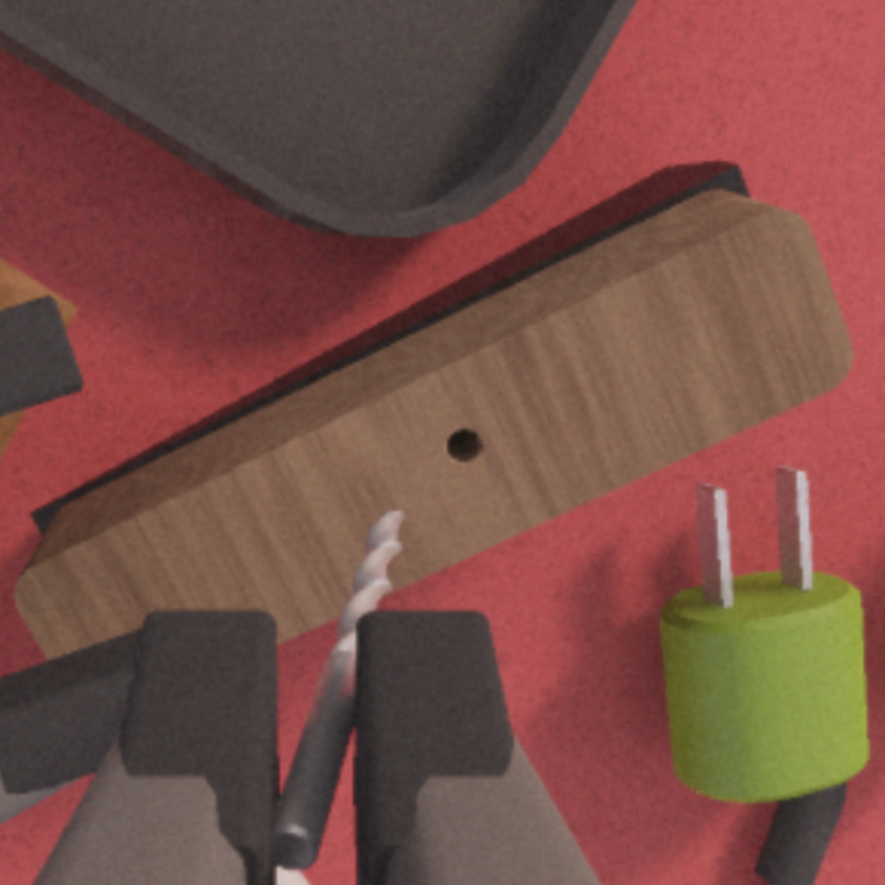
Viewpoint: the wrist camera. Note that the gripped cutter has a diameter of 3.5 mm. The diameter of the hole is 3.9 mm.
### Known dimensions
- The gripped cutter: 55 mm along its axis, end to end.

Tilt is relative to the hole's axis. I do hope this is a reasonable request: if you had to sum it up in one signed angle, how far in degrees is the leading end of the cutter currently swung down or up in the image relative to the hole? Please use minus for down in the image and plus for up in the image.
+4.8°
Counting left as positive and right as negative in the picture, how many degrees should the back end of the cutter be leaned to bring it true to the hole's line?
-9.1°
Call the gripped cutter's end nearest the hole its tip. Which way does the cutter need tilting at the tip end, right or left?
Left
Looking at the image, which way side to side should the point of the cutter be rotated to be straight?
Left
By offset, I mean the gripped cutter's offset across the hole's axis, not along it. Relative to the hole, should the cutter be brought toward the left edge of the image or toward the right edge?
It should be brought toward the right edge.
